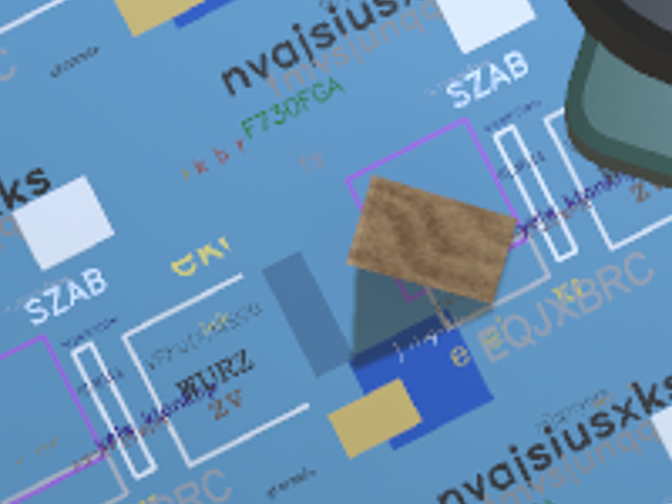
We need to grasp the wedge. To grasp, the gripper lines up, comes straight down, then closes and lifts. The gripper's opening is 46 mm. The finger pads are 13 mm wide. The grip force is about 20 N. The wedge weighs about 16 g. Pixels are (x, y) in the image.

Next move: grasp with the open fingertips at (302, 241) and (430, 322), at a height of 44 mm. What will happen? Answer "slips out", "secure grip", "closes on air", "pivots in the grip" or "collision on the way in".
closes on air
